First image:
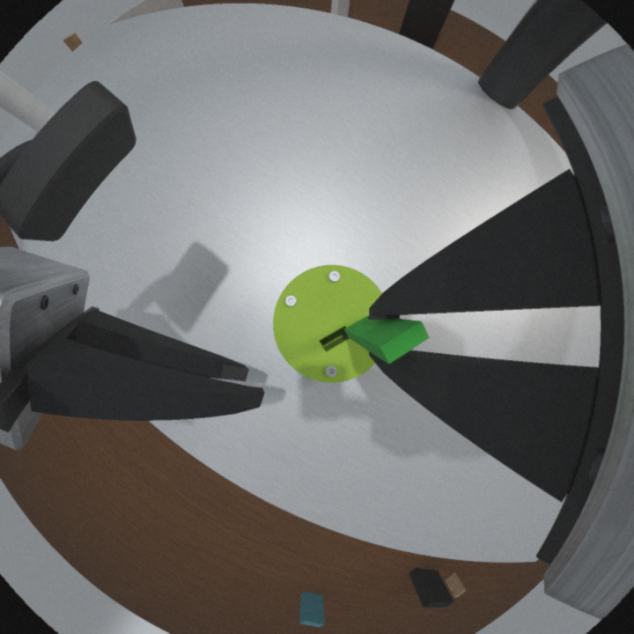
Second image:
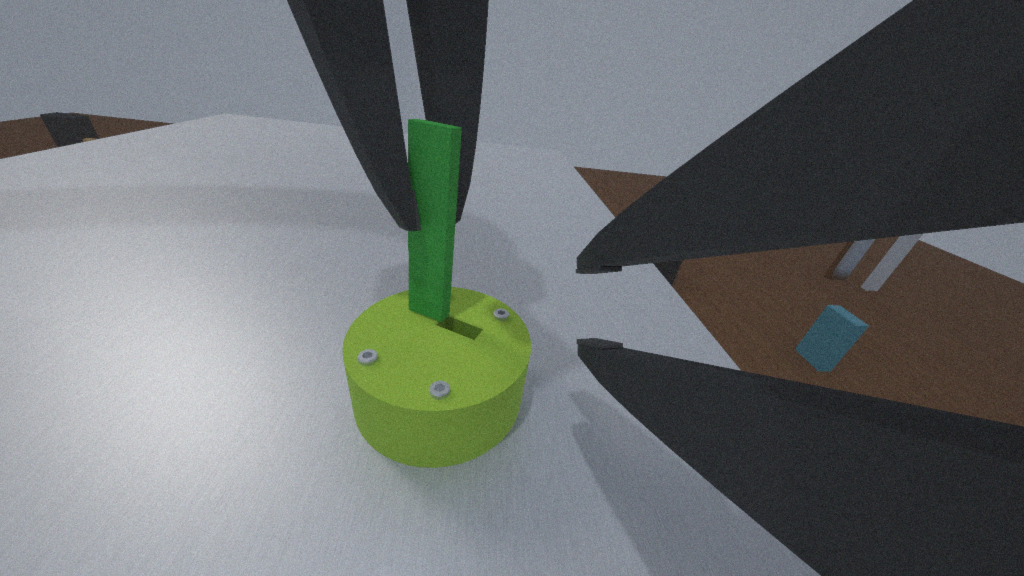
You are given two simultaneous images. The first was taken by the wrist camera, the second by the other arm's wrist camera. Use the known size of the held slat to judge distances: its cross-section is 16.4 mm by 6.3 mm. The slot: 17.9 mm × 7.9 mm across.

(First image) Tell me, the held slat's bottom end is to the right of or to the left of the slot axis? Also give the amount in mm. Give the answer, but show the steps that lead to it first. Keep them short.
Leading end at (358,326), slot at (335,338)
Gap along the axis ≈ 0.4 mm
Pushed straight in, it lands at (358,326)
Its miss has a component of 22.7 px right
Scale that way ≈ 1.66 px/mm
Offset = 22.7 / 1.66 = 13.7 mm
Answer: right, 13.7 mm
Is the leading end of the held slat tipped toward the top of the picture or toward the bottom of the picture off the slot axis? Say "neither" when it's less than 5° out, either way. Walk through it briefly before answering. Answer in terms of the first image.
Leading end at (358,326)
50 mm back along its center line: (383,335)
If it were straight, that would be at (379,328)
The difference has a component of 6.6 px toward the bottom of the picture
At about 2.45 px/mm, that's 6.6 / 2.45 = 2.7 mm
Its tail end leans asin(2.7 / 50) = 3° that way, so its leading end points toward the top of the picture
Answer: neither
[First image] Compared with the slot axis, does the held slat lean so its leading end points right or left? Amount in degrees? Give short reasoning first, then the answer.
Leading end at (358,326)
50 mm back along its center line: (383,335)
If it were straight, that would be at (379,328)
The difference has a component of 3.9 px right
At about 2.35 px/mm, that's 3.9 / 2.35 = 1.7 mm
Its tail end leans asin(1.7 / 50) = 2° that way, so its leading end points left
Answer: left, 2°
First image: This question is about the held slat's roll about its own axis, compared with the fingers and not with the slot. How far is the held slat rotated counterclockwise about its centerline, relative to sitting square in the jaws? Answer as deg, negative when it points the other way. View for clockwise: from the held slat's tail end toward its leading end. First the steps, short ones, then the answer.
Across its leading end, its midline runs from (346,333) to (369,320)
Square in the fingers, that would run from (344,327) to (371,326)
So it's rolled about 30° counterclockwise
Answer: +30
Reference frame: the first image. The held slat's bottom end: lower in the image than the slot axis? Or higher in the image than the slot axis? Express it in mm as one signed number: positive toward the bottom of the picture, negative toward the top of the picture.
-7.2
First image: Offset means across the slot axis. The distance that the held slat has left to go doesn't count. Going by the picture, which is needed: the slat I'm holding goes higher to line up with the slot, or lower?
lower
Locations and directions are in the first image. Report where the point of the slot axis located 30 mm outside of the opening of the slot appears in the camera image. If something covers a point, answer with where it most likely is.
(340,342)
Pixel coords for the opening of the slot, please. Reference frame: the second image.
(459,326)
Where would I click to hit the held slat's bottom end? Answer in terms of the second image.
(429,312)
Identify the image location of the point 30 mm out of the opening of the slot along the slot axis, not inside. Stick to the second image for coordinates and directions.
(462,262)
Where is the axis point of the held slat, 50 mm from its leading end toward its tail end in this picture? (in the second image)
(432,197)
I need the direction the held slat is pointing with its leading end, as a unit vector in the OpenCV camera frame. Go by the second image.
[-0.14, 0.86, 0.48]
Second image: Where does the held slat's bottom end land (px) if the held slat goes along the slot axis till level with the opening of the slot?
(429,313)
